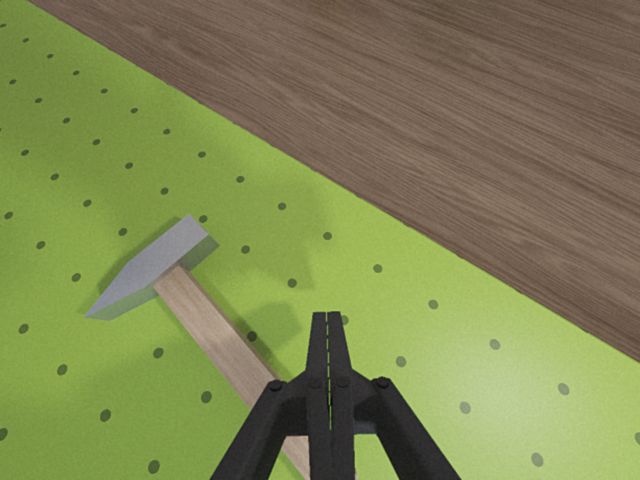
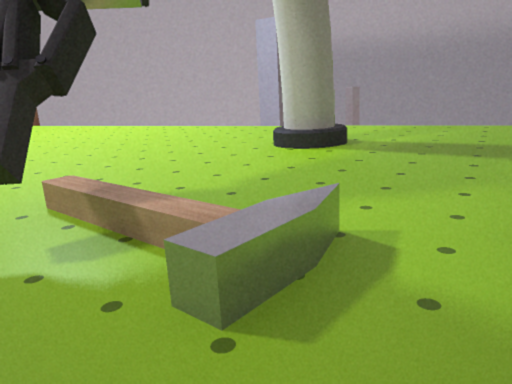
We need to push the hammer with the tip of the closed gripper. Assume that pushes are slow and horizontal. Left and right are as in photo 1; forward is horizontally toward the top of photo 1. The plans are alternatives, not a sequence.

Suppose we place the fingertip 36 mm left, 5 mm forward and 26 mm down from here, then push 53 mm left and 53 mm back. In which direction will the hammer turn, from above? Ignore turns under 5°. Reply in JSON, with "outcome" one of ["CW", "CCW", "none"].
{"outcome": "CW"}

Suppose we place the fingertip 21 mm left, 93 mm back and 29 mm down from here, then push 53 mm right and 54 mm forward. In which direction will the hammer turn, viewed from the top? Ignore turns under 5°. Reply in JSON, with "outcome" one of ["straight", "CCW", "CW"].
{"outcome": "CCW"}

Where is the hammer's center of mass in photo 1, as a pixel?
(172, 274)

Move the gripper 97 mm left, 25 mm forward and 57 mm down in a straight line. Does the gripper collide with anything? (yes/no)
yes
